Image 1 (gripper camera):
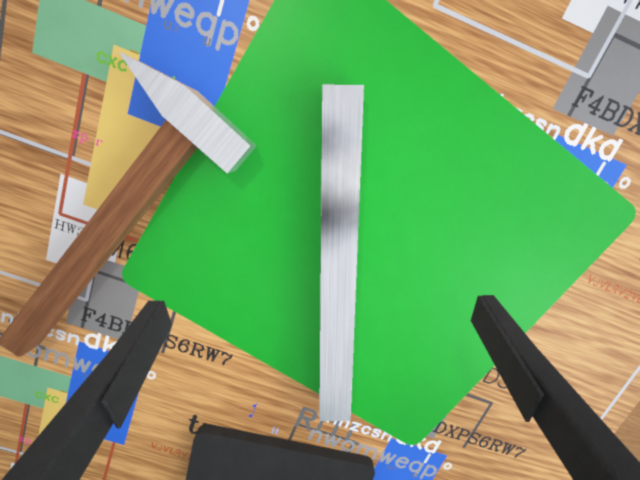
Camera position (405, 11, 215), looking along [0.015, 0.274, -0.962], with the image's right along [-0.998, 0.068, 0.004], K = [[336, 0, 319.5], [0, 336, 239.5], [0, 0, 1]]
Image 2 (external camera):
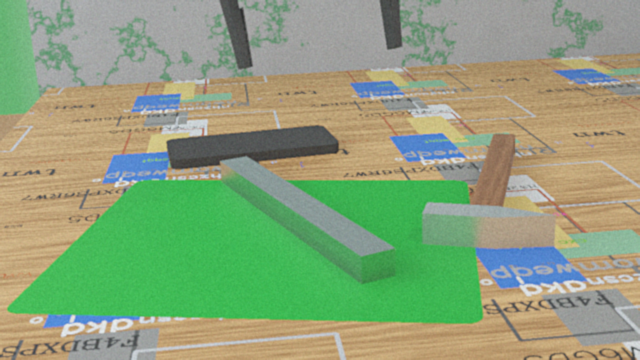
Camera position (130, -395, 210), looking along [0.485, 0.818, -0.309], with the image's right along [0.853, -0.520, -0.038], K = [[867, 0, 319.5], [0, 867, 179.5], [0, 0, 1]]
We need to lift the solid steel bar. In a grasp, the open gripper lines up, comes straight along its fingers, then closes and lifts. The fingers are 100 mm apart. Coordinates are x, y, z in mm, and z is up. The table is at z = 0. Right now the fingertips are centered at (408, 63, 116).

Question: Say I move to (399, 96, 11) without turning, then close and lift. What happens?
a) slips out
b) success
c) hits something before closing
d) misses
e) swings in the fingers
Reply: b

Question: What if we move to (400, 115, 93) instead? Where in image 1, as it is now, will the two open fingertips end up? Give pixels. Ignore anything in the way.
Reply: (232, 394) and (462, 390)
